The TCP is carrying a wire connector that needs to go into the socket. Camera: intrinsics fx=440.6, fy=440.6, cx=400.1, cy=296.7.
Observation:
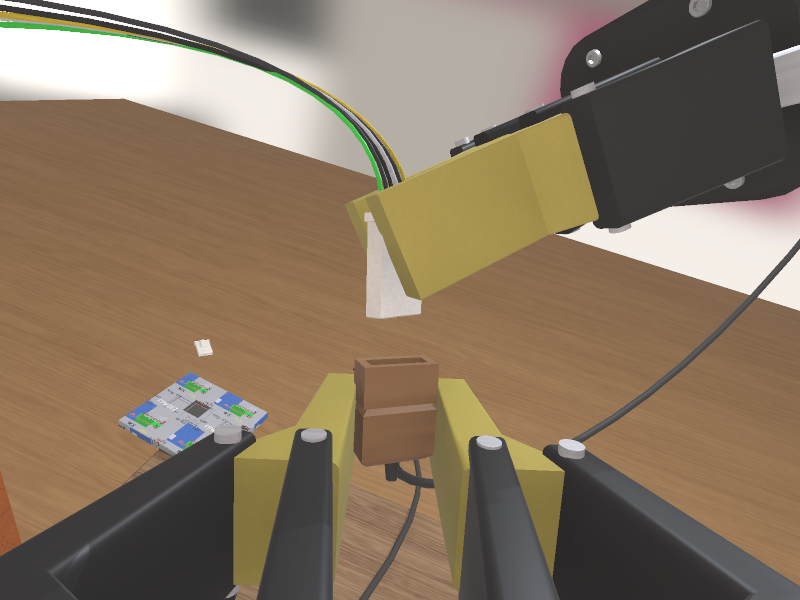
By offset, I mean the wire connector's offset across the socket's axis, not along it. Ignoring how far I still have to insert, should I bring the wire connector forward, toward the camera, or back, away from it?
I should bring it back.

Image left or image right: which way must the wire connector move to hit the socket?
Image right

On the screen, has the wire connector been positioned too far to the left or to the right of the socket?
It has been positioned too far to the left.

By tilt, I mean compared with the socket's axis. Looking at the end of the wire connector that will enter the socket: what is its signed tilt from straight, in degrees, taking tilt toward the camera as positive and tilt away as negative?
1.8°

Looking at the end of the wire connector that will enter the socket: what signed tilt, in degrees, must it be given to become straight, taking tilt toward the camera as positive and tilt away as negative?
-1.8°
